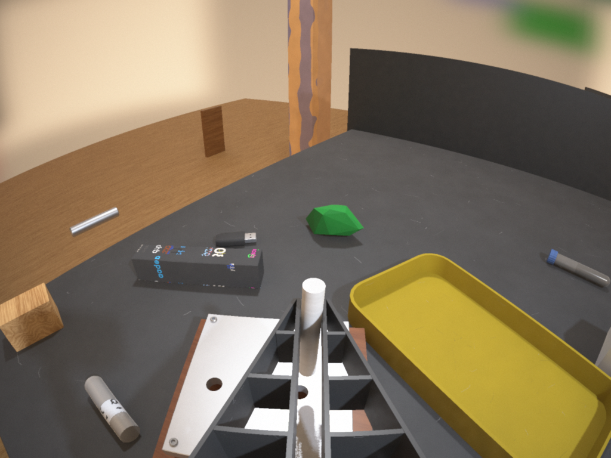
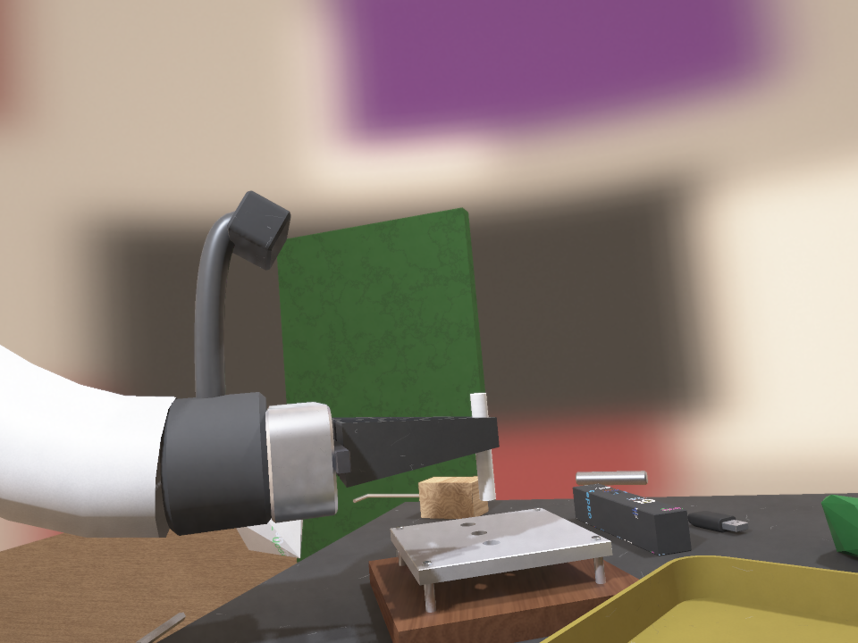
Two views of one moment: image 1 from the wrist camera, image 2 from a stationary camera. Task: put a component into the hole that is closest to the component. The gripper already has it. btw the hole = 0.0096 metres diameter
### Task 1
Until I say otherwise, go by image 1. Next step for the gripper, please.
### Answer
Tilt the component's rear end 2 degrees left, pivoting on its lower end. Move the component 3.9 mm left and 1.2 mm to the far side. Then push it straight in.
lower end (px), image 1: (307, 369)
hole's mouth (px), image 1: (299, 392)
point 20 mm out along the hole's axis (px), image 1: (299, 372)
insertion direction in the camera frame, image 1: [0.00, 0.85, 0.52]
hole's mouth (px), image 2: (491, 542)
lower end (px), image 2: (487, 498)
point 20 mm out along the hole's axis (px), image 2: (488, 504)
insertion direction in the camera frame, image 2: [0.09, 0.99, -0.09]
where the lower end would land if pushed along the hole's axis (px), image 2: (492, 544)
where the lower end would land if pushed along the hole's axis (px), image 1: (306, 393)
